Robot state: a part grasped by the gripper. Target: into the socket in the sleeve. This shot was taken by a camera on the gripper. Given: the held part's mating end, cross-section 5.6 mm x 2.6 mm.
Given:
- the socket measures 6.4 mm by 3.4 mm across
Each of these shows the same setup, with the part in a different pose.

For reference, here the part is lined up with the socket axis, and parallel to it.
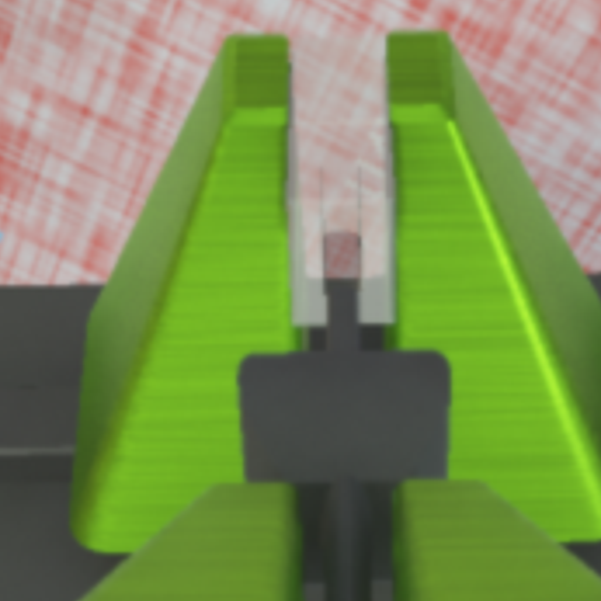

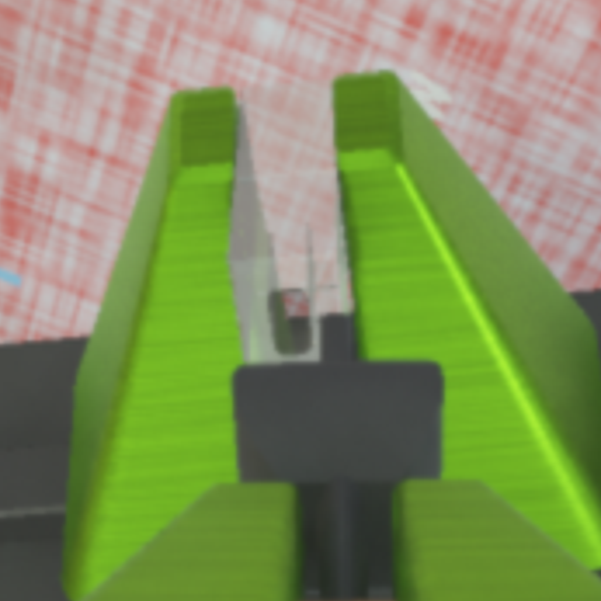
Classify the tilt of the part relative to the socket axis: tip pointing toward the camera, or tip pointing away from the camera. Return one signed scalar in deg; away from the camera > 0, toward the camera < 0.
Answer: 5
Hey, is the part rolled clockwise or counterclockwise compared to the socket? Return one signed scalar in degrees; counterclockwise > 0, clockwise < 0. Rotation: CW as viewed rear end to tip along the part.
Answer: -4
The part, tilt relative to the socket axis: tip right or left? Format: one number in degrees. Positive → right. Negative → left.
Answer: -1
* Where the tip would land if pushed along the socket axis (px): (335, 320)
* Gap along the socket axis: 3.3 mm

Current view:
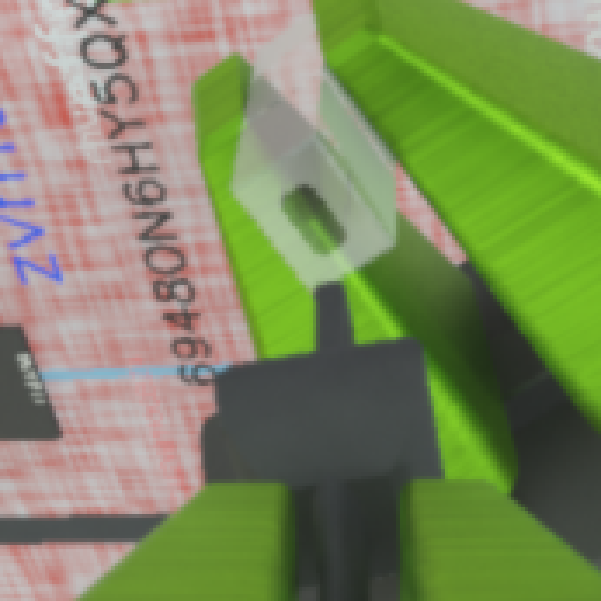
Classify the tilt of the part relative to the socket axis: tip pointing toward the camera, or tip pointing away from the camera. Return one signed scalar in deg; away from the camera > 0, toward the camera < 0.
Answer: -4
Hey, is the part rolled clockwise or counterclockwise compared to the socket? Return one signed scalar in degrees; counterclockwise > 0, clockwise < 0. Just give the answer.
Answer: -25
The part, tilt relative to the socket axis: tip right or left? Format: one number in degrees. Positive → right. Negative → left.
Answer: -3
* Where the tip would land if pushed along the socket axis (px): (338, 247)
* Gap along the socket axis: 10.8 mm

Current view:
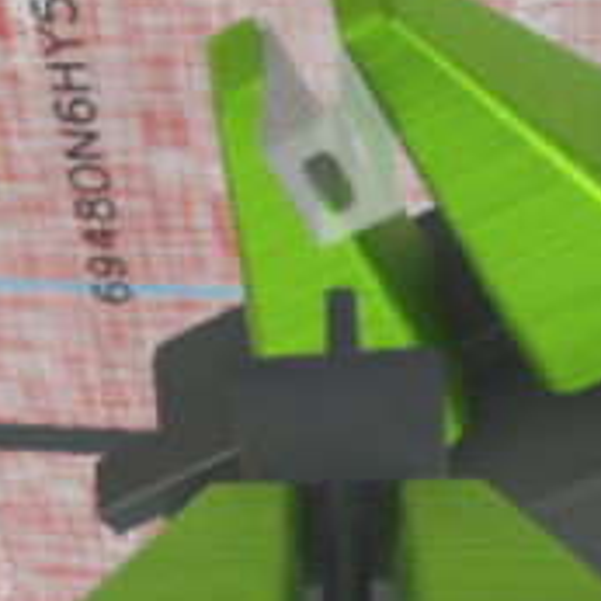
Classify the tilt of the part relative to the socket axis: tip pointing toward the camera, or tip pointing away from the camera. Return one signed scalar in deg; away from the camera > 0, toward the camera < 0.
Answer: 0
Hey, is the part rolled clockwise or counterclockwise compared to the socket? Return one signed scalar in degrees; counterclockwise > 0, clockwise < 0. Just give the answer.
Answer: -24
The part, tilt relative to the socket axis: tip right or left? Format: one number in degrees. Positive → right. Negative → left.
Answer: 0
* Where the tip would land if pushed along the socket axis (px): (337, 154)
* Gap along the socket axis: 27.7 mm

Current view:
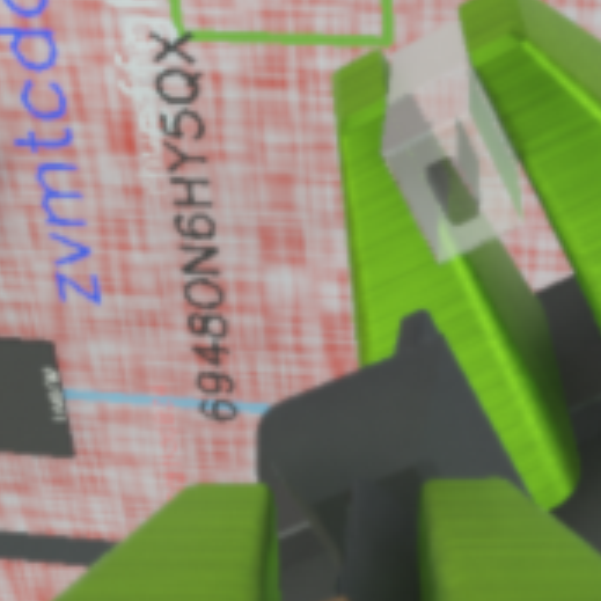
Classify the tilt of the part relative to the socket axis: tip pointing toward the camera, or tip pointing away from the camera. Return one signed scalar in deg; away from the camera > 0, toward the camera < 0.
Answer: -4
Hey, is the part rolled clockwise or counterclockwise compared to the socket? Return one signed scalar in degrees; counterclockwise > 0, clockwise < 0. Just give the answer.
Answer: 0
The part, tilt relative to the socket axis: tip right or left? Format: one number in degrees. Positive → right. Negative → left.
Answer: 4
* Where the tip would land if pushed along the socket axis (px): (431, 230)
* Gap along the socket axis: 22.9 mm

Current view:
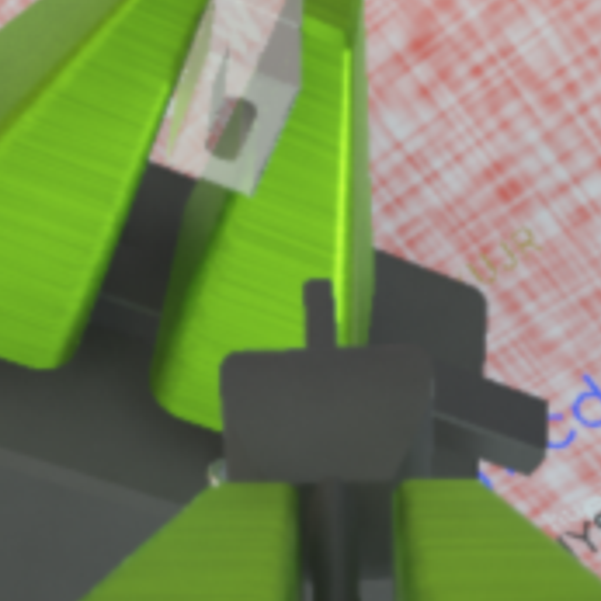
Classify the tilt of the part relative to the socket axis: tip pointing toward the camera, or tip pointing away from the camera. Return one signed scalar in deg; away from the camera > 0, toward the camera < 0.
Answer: -1
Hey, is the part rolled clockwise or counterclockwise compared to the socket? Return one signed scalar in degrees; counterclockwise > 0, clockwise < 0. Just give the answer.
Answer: 25
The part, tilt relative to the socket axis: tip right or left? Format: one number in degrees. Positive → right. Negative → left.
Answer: -2
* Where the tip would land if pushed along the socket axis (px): (320, 136)
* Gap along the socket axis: 29.0 mm

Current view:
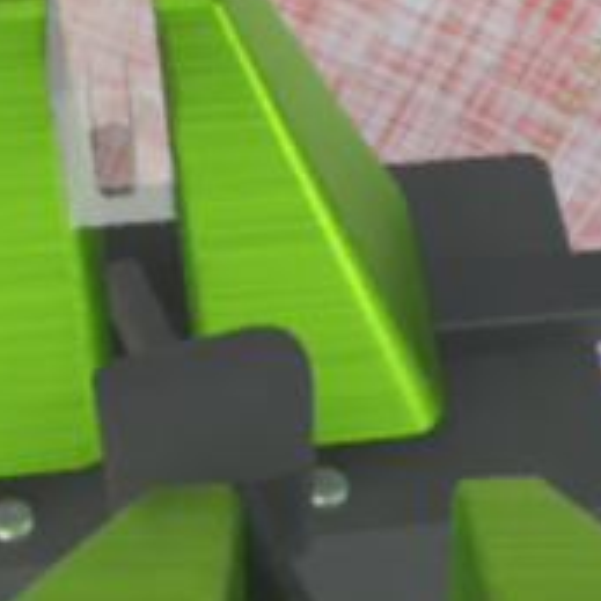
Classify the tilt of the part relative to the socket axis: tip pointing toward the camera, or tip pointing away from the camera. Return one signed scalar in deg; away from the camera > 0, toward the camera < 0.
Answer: -5
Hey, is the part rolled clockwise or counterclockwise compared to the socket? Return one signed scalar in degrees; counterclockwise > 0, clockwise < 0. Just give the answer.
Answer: 0
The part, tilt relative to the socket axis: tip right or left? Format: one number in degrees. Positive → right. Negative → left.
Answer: -15
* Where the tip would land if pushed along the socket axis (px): (118, 205)
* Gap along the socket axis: 11.8 mm

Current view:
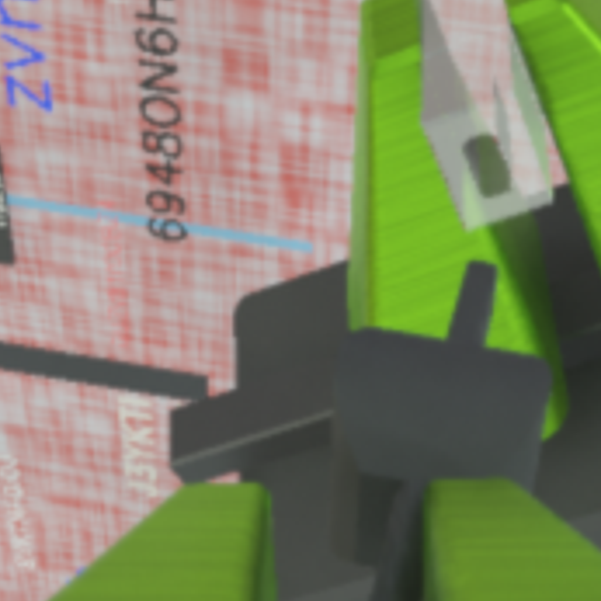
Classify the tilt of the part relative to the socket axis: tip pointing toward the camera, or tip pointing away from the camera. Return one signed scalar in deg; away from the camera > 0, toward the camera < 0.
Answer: -3
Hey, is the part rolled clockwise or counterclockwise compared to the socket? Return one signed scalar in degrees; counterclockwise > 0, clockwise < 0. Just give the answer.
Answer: -26
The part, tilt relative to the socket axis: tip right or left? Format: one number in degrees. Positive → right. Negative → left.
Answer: 11
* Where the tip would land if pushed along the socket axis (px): (473, 127)
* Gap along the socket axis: 26.5 mm
